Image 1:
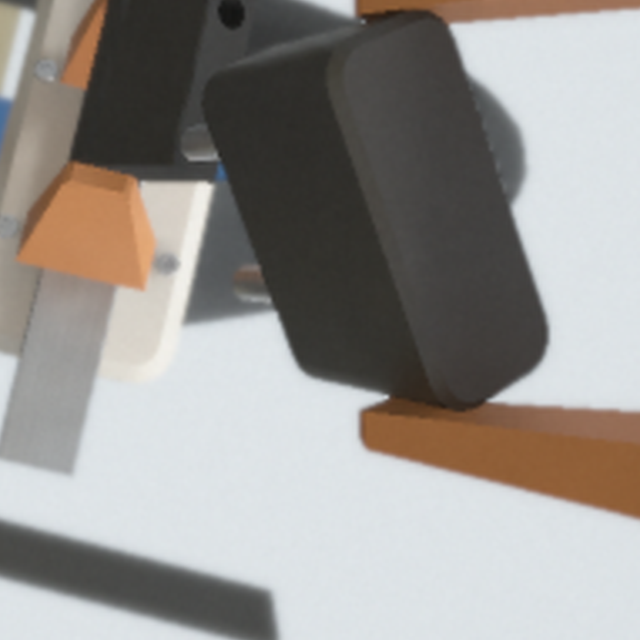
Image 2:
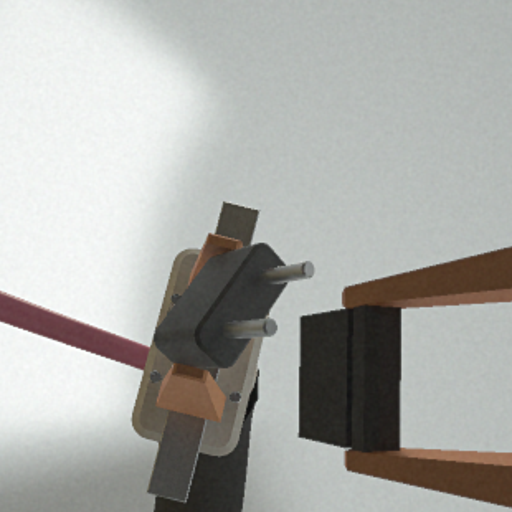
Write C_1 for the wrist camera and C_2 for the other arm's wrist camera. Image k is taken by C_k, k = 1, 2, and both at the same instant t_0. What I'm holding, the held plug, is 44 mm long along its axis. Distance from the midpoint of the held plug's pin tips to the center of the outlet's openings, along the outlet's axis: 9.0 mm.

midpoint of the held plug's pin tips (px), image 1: (220, 214)
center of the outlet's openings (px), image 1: (216, 78)
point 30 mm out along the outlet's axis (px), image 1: (384, 63)
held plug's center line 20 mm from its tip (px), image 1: (306, 213)
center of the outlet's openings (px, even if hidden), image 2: (314, 376)
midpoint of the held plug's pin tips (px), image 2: (290, 297)
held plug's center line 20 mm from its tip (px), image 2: (243, 304)
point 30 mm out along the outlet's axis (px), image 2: (259, 375)
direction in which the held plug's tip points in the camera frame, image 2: [0.55, 0.01, -0.83]
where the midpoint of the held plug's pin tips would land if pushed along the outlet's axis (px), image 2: (309, 293)
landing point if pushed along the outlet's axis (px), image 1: (176, 211)

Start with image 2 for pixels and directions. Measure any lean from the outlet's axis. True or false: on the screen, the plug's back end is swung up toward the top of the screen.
True

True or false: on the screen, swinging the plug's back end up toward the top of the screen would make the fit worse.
True

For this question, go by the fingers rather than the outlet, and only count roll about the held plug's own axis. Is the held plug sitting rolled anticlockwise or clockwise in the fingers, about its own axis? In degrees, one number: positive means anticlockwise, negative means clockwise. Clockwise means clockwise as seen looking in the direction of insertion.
22

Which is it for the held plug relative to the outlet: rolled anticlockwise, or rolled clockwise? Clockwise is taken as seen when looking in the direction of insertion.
anticlockwise

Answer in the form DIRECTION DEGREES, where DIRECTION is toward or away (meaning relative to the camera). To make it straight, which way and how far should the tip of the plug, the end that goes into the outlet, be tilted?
toward 12

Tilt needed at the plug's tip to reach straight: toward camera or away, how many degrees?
Toward, 12°

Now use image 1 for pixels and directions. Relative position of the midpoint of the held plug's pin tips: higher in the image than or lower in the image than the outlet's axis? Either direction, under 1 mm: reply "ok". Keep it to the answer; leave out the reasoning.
lower

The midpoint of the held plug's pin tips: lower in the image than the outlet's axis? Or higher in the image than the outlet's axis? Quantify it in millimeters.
18 mm lower
